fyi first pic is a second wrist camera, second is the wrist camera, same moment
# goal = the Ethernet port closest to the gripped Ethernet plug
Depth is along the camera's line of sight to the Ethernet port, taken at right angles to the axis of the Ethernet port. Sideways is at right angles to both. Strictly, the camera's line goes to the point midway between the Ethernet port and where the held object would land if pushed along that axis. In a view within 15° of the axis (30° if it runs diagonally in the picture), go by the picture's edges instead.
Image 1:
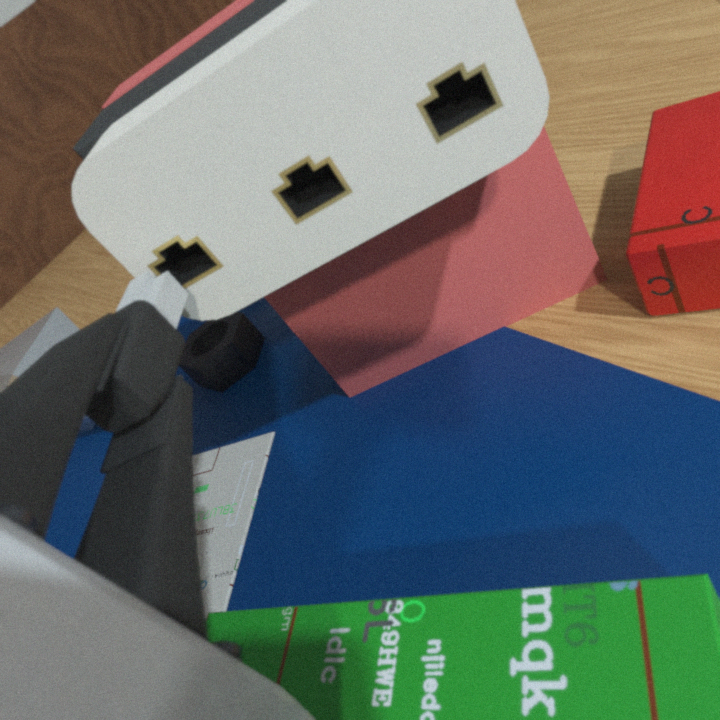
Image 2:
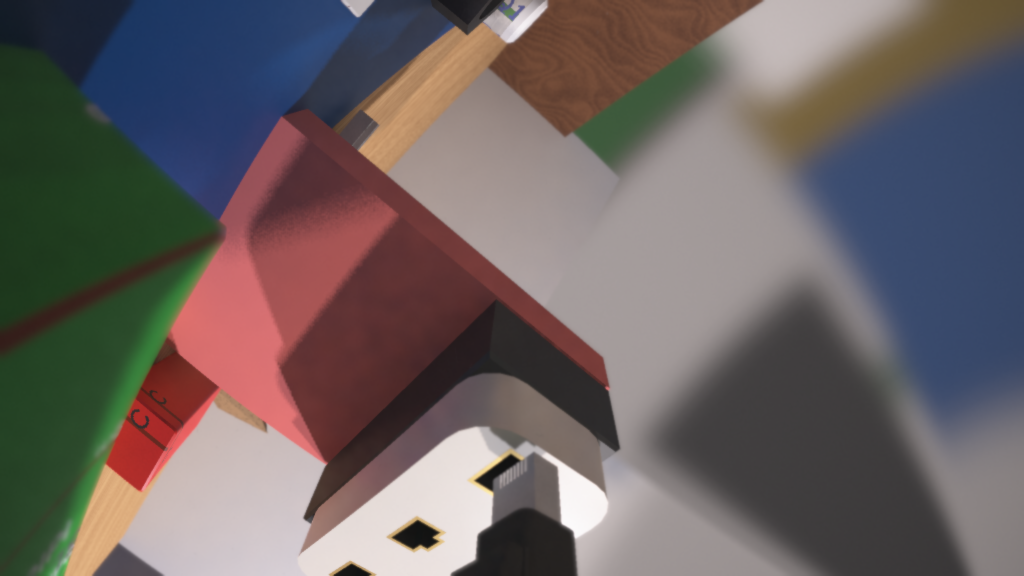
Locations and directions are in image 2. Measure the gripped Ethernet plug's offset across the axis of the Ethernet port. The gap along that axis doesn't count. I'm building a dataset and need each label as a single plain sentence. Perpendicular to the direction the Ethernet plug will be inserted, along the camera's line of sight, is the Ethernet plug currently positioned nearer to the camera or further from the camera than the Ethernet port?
It is positioned nearer to the camera.
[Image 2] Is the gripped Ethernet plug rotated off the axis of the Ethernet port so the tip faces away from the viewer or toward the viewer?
toward
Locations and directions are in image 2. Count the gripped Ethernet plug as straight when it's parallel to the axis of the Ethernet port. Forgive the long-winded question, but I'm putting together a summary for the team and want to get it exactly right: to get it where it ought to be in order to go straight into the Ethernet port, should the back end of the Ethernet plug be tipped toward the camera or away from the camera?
Toward
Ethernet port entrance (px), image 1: (185, 266)
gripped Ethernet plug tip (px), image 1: (157, 294)
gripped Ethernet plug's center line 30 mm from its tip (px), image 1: (120, 383)
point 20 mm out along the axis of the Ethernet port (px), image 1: (167, 321)
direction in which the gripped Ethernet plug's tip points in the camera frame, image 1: [-0.04, -0.61, 0.79]
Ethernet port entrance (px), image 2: (503, 475)
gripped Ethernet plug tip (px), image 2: (525, 472)
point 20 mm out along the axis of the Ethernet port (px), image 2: (499, 551)
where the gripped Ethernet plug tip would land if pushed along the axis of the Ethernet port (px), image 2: (525, 457)
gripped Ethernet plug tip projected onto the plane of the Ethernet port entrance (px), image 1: (161, 282)
